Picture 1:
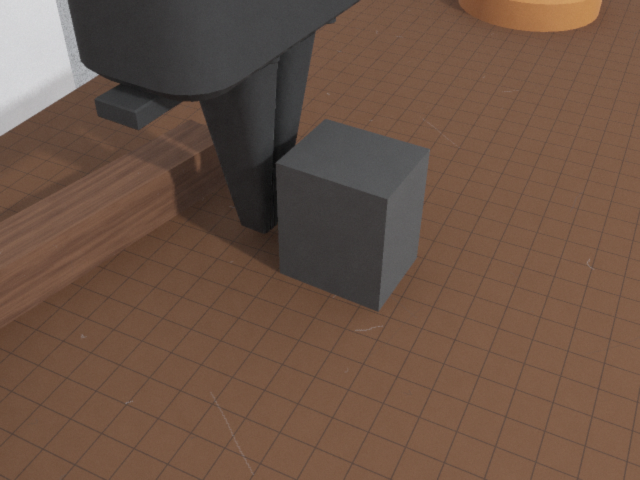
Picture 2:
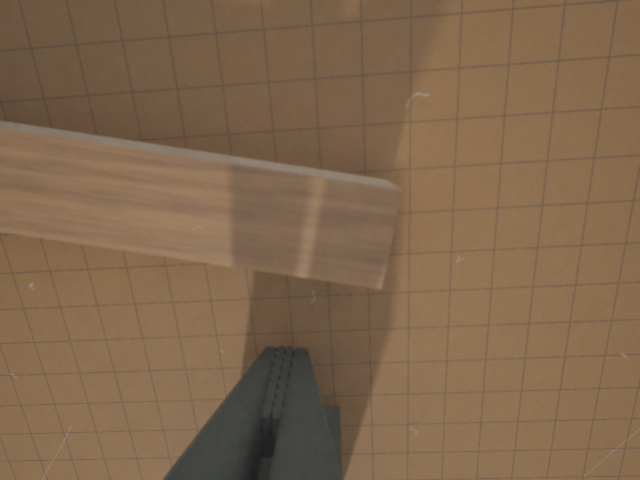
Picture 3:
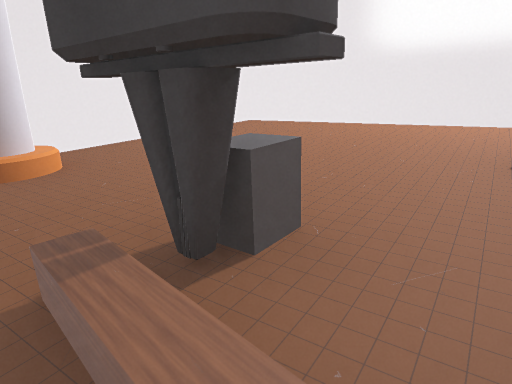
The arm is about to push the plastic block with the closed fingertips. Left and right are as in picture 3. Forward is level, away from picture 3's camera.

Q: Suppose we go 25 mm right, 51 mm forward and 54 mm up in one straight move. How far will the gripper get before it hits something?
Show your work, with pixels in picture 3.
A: Path of the gripper's tip: (196, 252) to (250, 115)
Height above the table: 5 mm to 59 mm
After 13 mm, a finger hits the plastic block at (202, 144).
Answer: About 13 mm
